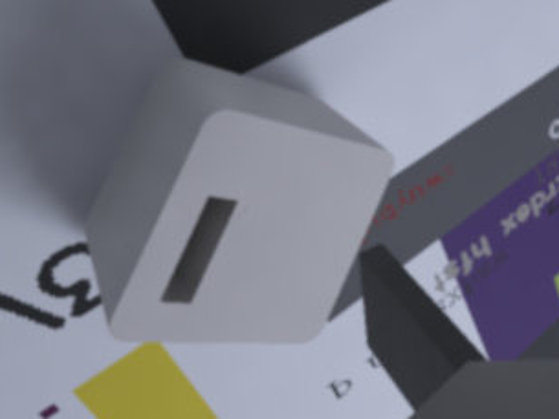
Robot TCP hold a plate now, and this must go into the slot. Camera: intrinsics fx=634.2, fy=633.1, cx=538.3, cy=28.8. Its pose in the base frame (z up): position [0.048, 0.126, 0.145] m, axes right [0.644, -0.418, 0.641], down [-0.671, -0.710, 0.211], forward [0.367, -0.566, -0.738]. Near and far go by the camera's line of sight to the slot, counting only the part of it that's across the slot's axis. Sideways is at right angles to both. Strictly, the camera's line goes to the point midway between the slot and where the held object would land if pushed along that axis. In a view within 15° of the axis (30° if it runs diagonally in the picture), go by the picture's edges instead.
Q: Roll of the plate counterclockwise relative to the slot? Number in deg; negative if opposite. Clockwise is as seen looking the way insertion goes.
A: 32.8
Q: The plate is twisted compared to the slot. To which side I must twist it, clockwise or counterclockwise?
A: Clockwise
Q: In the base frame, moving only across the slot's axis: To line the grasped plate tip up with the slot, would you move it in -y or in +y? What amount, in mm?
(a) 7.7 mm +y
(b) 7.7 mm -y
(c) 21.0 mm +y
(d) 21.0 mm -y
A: a
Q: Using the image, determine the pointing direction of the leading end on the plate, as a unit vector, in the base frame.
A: [0.03, 0.08, -1.00]
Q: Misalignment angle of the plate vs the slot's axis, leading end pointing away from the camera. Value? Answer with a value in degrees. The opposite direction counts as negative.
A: -4.7
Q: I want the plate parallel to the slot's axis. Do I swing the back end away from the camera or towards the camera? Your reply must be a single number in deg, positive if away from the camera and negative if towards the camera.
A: -4.7
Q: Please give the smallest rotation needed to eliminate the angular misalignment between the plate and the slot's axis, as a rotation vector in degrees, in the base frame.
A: [-4, 2, 0]
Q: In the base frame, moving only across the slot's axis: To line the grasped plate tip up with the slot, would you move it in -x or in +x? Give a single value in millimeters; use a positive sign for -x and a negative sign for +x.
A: 15.2
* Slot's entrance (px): [199, 250]
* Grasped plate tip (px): [373, 294]
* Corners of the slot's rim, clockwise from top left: [208, 195], [238, 200], [190, 303], [159, 302]
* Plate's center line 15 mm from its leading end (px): [426, 360]
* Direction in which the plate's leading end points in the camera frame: [-0.65, -0.29, 0.70]
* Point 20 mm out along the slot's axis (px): [233, 313]
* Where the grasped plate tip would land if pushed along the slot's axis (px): [297, 206]
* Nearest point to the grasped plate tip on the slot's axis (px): [257, 360]
